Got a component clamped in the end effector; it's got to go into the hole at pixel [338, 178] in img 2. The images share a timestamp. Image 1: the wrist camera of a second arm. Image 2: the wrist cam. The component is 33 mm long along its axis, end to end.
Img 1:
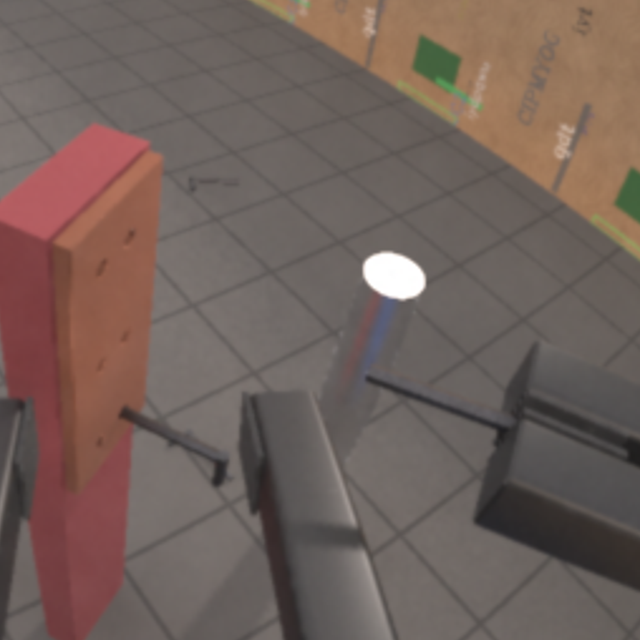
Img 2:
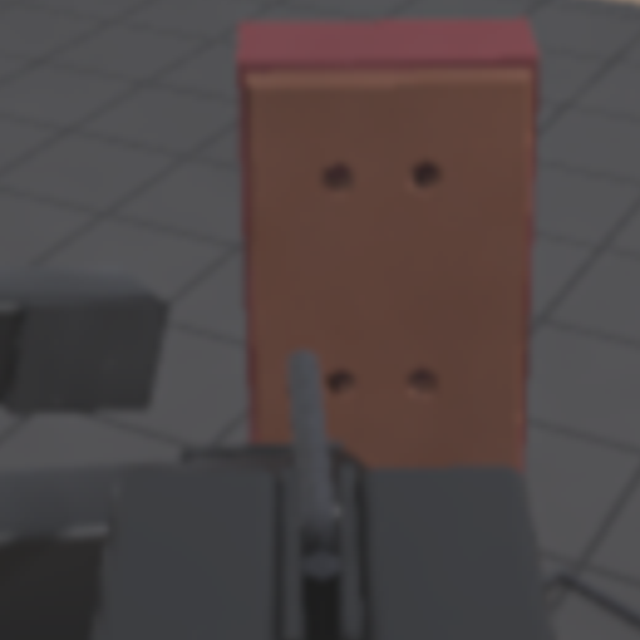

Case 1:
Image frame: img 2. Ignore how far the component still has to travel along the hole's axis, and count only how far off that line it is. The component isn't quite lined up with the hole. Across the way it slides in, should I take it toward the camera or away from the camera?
away
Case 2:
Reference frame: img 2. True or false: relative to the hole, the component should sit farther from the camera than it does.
True
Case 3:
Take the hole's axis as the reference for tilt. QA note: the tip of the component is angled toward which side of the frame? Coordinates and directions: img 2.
Left
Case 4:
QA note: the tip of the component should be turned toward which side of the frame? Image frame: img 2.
Right
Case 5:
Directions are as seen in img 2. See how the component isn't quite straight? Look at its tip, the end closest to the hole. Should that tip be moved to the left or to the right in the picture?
Right
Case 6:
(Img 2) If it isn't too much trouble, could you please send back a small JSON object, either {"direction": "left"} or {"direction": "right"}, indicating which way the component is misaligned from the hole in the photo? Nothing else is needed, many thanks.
{"direction": "left"}
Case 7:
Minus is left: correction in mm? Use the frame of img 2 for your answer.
4 mm
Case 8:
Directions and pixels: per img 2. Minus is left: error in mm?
-4 mm
